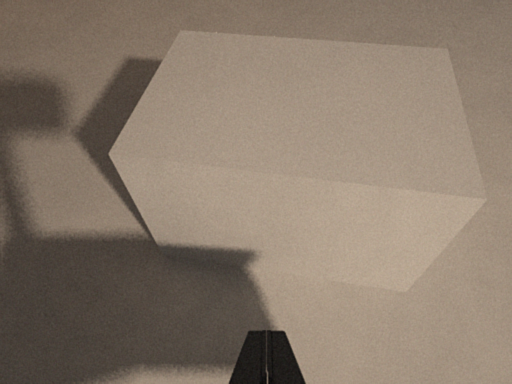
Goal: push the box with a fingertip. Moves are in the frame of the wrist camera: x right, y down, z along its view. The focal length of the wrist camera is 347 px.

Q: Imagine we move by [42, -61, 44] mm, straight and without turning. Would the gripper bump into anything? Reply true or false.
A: true
